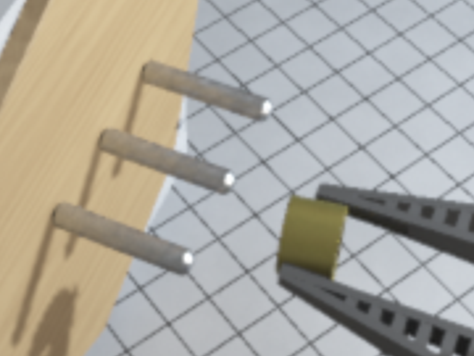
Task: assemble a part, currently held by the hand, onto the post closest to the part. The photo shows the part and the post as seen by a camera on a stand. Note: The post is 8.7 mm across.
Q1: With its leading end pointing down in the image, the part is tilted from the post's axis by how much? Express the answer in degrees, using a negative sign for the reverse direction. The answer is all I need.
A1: 7

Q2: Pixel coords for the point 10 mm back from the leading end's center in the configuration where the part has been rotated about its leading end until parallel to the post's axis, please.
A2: (313, 244)

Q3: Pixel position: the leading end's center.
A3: (284, 233)

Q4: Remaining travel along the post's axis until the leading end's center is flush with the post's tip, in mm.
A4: 20.0 mm

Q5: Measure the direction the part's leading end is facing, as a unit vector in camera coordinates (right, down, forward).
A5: [-0.96, -0.18, 0.22]

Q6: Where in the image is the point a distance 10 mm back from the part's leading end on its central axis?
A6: (314, 240)

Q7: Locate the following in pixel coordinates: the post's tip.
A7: (232, 184)

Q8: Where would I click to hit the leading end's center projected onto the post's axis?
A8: (290, 205)

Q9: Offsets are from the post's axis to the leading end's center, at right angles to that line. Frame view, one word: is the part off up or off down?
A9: down

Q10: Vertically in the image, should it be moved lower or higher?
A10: Higher

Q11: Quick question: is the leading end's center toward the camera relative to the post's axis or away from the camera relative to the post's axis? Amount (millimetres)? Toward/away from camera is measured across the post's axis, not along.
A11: Hard to tell from this view: probably between 8.0 mm toward and 8.0 mm away. I'd look again from closer, or from another side.

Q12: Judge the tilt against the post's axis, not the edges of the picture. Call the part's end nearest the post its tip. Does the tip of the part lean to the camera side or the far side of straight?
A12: It leans to the camera side, by 5°.

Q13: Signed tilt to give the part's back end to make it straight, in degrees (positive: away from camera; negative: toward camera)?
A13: -5°

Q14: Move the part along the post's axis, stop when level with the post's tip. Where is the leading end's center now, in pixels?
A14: (227, 212)

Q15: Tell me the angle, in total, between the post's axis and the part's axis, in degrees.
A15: 9
